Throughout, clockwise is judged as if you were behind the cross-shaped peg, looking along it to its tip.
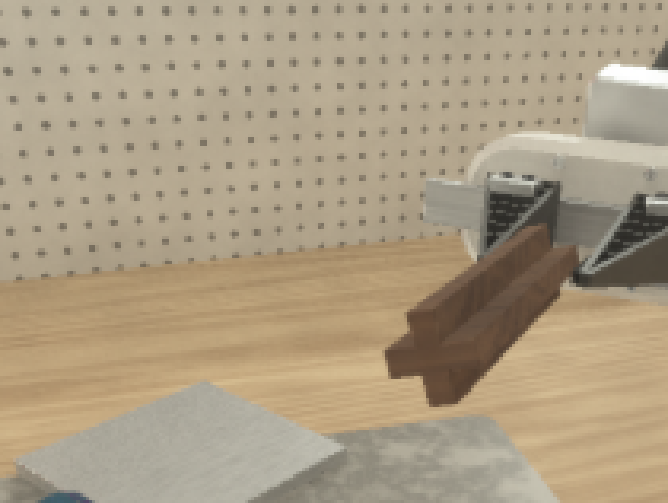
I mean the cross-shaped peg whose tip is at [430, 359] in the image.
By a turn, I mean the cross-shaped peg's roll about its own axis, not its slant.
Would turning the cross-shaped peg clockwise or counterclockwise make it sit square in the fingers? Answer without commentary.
counterclockwise

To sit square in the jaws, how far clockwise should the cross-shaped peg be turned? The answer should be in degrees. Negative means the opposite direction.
-19
